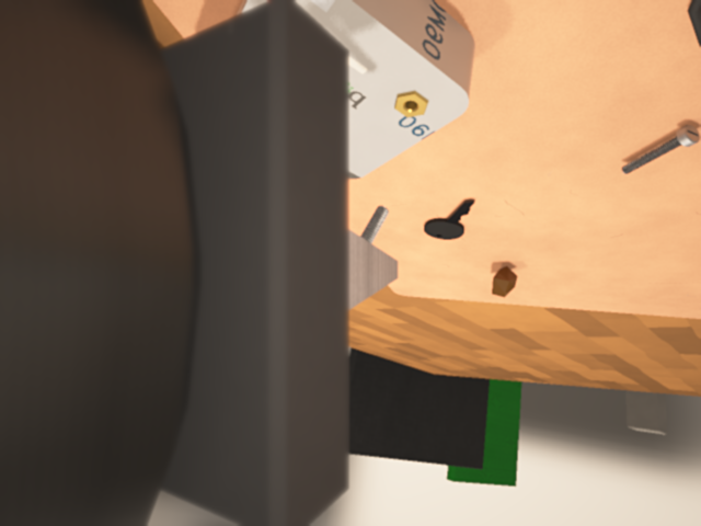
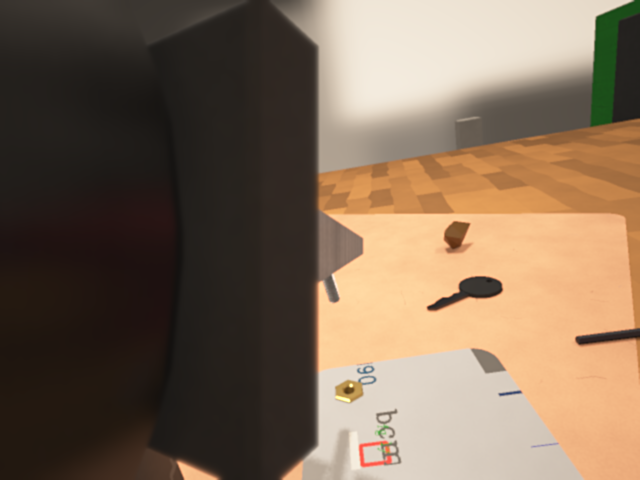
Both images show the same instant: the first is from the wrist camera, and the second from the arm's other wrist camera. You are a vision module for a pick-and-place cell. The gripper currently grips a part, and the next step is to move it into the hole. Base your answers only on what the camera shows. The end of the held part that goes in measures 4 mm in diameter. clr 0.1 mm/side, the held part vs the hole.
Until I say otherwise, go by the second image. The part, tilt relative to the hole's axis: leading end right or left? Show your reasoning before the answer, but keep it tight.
Leading end at (334, 299)
10 mm back along its center line: (327, 278)
If it were straight, that would be at (329, 272)
The difference has a component of 2.6 px left
At about 3.1 px/mm, that's 2.6 / 3.1 = 0.8 mm
Its rear end leans asin(0.8 / 10) = 5° that way, so its leading end points right
Answer: right
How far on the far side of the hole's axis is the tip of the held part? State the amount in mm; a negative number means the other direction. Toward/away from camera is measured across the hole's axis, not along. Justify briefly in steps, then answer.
The second image: leading end at (334, 299), hole at (348, 389)
The first image: leading end at (383, 209), hole at (410, 106)
Let g be the gap along the axis, d the offset away from the second image's camera, and s the offset to the right in the second image
s ≈ 1.3 mm
In the second image it looks 28.3 mm out along the axis: 0.76 g + 0.65 d = 28.3
In the first image it looks -2.8 mm across the axis (right is positive): 0.86 d - 0.5 s = -2.8
Solving: g = 39.4 mm, d = -2.5 mm
Answer: -2.5
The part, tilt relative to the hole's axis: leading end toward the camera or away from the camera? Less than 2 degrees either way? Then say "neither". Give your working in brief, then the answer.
If it were straight, the part would be seen about 63° from end-on
It's seen about 43° from end-on
Its rear end leans 63 - 43 = 20° toward the camera, so its leading end points away from the camera
Answer: away
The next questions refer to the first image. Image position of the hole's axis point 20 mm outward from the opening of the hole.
(401, 157)
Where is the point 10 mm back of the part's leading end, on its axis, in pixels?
(369, 233)
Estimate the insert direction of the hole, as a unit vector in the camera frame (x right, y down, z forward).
[0.19, -0.93, 0.32]
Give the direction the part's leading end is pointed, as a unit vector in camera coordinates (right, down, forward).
[0.42, -0.75, 0.51]
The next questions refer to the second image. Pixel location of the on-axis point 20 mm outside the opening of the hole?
(339, 344)
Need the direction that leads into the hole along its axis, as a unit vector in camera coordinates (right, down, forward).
[0.19, 0.93, 0.32]
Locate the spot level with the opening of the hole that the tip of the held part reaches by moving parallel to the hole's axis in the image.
(353, 393)
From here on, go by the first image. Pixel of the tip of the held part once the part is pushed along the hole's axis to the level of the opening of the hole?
(402, 104)
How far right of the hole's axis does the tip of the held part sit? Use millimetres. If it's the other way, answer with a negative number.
-2.8
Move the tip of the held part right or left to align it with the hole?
right
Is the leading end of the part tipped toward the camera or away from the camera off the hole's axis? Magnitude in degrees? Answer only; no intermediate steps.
14 degrees away
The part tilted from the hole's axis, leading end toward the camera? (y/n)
no
